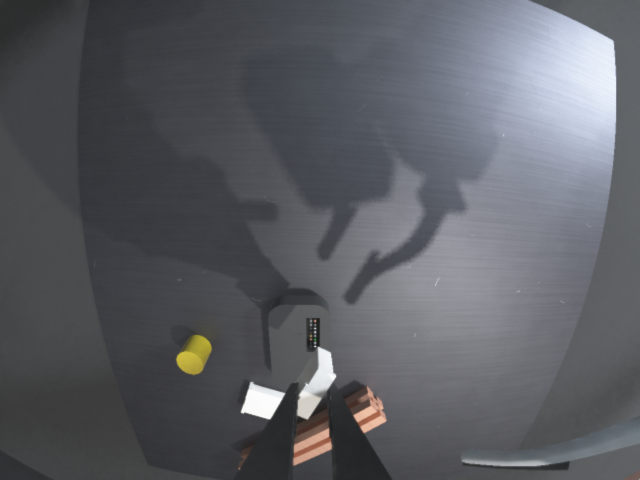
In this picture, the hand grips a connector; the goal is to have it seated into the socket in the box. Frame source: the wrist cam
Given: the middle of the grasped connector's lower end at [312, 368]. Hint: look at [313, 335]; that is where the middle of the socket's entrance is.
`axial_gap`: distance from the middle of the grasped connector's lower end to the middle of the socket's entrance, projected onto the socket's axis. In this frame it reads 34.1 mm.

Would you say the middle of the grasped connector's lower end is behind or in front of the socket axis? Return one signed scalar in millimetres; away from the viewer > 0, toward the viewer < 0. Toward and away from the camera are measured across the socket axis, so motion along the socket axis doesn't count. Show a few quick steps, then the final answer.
Leading end at [312, 368], socket at [313, 335]
Gap along the axis ≈ 34.1 mm
Pushed straight in, it lands at [312, 332]
Its miss has a component of 3.2 px toward the viewer
Scale that way ≈ 1.47 px/mm
Offset = 3.2 / 1.47 = 2.2 mm
So: -2.2
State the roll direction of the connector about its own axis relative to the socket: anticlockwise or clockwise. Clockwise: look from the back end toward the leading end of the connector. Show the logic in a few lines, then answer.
Across its leading end, its midline runs from [305, 365] to [319, 371]
Matched to the socket, that would run from [305, 368] to [320, 368]
So it's rolled about 28° clockwise
So: Clockwise
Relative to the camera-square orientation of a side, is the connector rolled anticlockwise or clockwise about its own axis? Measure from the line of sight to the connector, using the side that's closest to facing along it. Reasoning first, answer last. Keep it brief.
Across its leading end, its midline runs from [305, 365] to [319, 371]
Square to the camera, that would run from [305, 368] to [320, 368]
So it's rolled about 28° clockwise
So: Clockwise
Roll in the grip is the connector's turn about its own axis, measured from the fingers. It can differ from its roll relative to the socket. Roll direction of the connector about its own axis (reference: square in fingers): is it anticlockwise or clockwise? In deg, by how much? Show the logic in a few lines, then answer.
Across its leading end, its midline runs from [305, 365] to [319, 371]
Square in the fingers, that would run from [305, 368] to [320, 368]
So it's rolled about 28° clockwise
So: 28° clockwise
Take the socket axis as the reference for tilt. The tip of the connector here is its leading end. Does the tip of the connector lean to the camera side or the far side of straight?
It leans to the far side, by 11°.
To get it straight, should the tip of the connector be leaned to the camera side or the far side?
Lean it 11° to the camera side.
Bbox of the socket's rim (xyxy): [306, 317, 320, 352]
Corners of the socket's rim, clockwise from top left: [306, 317], [320, 317], [319, 352], [306, 352]
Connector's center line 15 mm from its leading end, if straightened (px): [312, 388]
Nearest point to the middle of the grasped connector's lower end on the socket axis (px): [313, 371]
